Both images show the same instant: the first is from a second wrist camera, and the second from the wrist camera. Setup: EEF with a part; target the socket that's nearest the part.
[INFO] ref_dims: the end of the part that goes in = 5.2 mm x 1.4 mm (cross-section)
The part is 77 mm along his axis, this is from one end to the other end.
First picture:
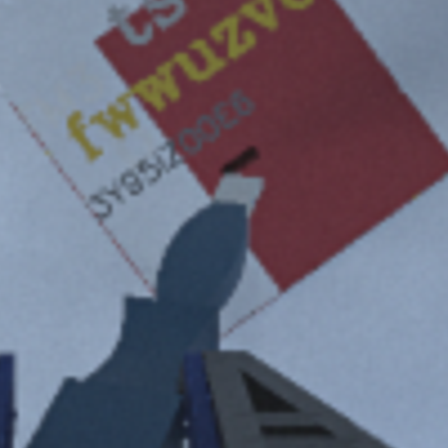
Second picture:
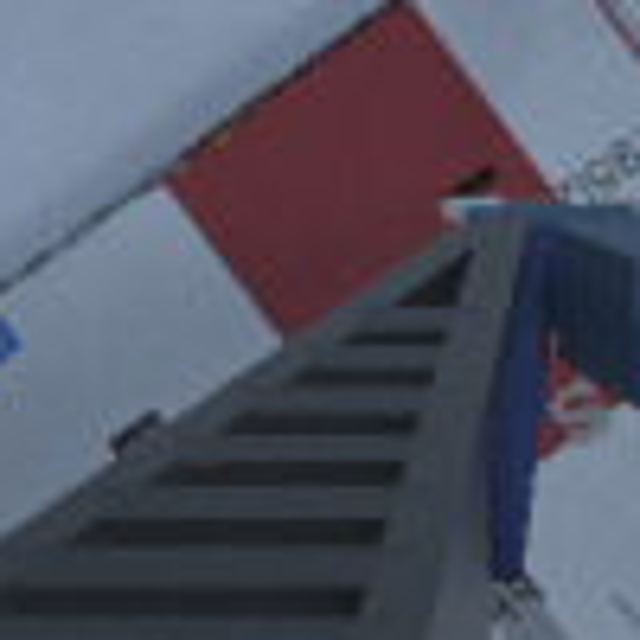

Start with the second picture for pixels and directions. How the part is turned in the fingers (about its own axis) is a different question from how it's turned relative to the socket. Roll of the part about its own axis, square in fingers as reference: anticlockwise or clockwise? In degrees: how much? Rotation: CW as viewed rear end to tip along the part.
Can't tell exactly from this view: probably between 7 deg clockwise and 22 deg anticlockwise. I'd look again from closer, or from another side.

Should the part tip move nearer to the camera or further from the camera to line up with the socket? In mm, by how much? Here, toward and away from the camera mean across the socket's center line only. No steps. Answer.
1 mm further

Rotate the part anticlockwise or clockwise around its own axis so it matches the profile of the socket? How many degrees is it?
Unclear from this view: probably between 16 deg anticlockwise and 45 deg anticlockwise. I'd look again from closer, or from another side.

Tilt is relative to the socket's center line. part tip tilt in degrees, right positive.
-14

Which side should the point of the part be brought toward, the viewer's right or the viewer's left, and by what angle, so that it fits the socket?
The viewer's right, 14°

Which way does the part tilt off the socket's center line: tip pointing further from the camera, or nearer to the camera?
further

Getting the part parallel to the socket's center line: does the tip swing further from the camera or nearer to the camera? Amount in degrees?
18 deg nearer
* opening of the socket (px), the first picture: (240, 162)
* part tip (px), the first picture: (243, 180)
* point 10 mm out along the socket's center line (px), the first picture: (247, 180)
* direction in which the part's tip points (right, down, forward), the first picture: [0.31, -0.26, 0.91]
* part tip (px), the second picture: (468, 205)
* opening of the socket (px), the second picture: (472, 187)
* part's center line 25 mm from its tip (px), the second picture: (532, 234)
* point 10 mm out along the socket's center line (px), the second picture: (463, 223)
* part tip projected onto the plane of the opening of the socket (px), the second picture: (474, 179)
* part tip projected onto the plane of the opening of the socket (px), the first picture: (238, 168)
